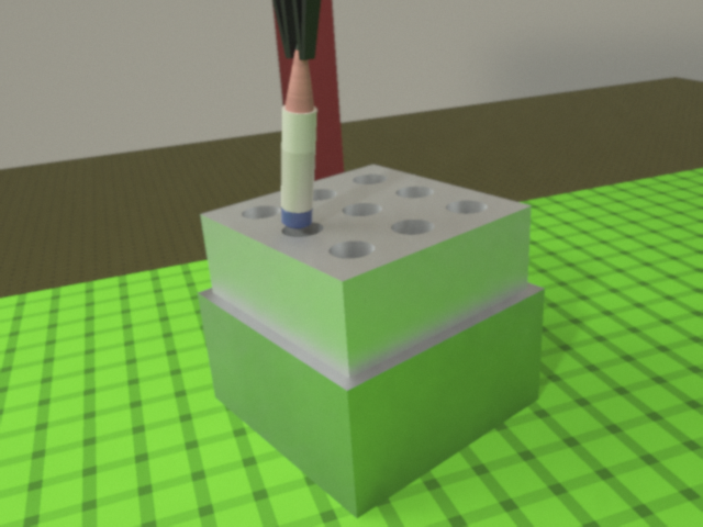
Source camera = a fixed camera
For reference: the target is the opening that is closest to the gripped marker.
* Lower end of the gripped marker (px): (296, 222)
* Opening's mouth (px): (302, 229)
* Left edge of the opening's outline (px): (281, 231)
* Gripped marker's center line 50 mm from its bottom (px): (299, 117)
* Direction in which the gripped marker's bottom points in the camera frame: [-0.06, 0.86, 0.51]
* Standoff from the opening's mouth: 2.3 mm
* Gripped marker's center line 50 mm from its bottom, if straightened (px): (285, 113)
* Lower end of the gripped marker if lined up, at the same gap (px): (302, 224)
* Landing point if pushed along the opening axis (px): (297, 227)
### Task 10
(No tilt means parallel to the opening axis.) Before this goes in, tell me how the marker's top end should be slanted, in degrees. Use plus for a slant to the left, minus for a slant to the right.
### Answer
+6°
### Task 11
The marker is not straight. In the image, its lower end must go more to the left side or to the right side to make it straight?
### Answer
right
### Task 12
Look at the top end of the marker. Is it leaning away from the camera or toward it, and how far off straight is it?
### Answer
Toward the camera, 8 degrees
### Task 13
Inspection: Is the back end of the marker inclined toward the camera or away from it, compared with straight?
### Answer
The back end is inclined 8° toward the camera.
